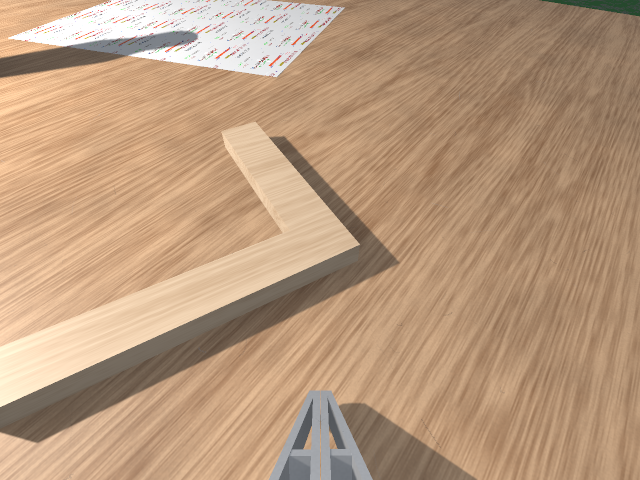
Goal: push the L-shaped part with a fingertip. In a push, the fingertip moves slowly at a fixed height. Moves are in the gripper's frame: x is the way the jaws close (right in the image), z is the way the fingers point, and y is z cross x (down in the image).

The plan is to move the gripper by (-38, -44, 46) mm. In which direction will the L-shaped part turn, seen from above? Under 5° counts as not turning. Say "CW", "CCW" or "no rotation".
no rotation

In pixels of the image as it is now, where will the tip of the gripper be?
(233, 249)

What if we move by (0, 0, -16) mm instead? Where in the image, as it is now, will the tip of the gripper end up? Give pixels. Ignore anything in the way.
(320, 436)
